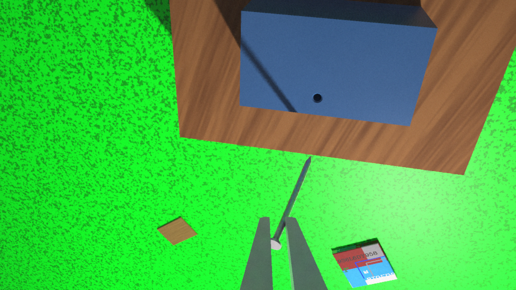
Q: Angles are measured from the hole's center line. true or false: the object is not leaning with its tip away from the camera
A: true
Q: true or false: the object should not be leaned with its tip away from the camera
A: false
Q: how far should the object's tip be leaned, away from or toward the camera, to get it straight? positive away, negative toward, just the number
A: +11°
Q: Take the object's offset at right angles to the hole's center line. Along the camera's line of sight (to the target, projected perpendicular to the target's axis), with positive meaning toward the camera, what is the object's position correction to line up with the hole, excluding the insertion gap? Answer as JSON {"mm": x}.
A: {"mm": 28}
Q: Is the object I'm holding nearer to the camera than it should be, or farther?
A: It's farther than it should be.
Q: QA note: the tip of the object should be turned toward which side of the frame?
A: Left
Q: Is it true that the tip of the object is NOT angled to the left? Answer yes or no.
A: yes
